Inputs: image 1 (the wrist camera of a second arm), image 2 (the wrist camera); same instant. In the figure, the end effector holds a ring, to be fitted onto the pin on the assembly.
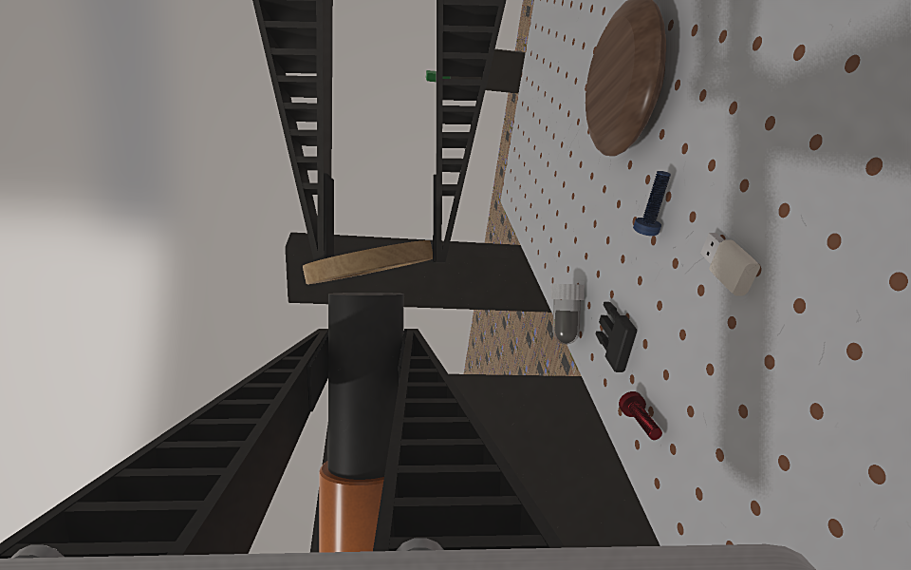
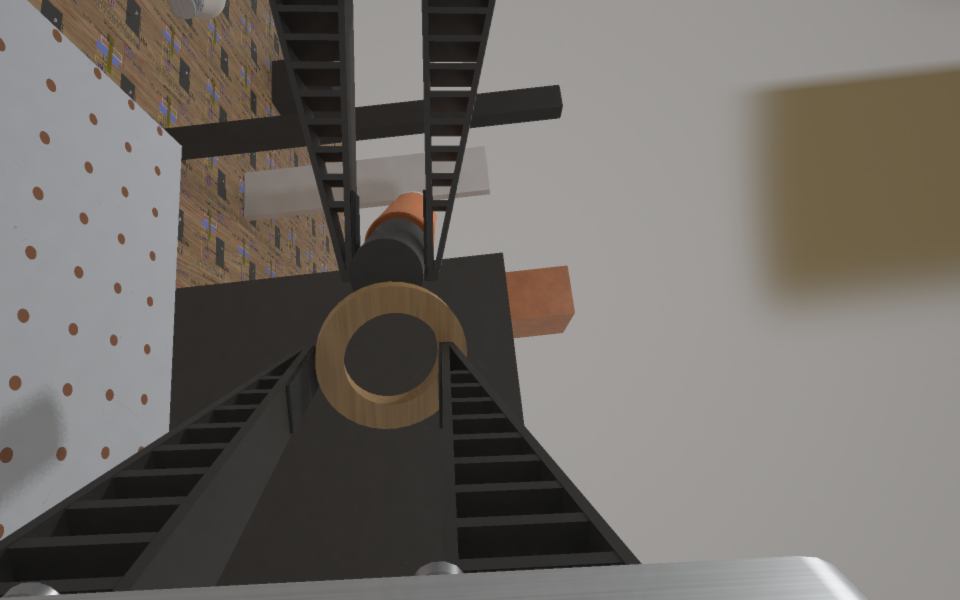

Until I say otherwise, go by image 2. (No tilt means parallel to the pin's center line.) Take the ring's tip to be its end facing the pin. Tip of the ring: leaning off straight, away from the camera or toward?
Away

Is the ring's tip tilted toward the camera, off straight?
No.

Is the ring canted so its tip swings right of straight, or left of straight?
Left

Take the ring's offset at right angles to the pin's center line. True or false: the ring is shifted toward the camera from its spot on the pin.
False

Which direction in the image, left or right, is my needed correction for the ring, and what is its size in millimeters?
Left, 7.9 mm

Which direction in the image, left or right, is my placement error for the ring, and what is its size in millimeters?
Right, 7.9 mm

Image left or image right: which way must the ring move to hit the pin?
Image left
